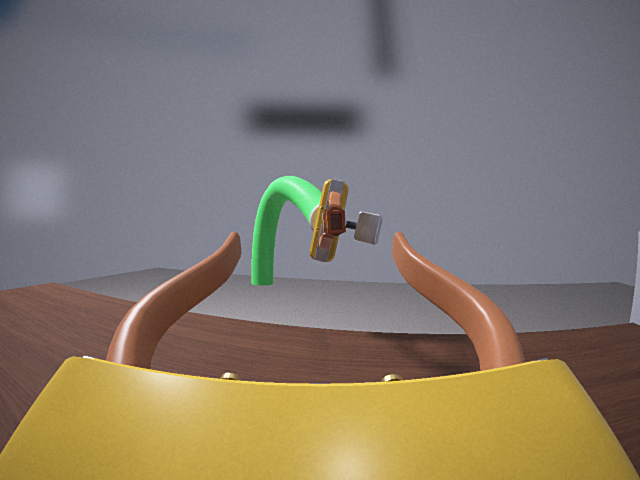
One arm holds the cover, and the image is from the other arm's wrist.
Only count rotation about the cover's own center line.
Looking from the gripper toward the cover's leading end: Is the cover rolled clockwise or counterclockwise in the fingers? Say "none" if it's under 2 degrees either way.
clockwise
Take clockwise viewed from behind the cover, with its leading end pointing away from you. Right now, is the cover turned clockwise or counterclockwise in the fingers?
clockwise
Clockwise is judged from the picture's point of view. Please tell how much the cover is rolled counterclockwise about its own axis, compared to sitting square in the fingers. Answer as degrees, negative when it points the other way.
+15
